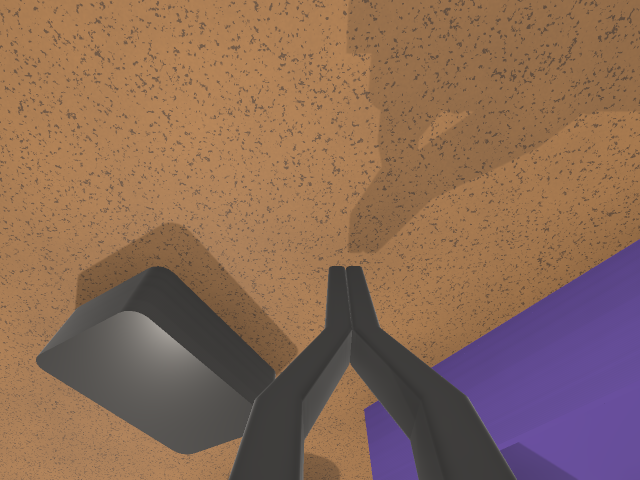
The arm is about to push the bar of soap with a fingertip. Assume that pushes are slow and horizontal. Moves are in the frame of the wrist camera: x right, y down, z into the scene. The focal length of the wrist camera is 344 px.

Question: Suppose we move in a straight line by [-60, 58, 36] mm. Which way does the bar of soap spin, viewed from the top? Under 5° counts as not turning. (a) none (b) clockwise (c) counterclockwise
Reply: b

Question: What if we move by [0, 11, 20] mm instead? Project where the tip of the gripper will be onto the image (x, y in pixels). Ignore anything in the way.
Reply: [340, 305]

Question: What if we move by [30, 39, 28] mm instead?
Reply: [409, 368]

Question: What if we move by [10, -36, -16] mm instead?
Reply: [382, 173]
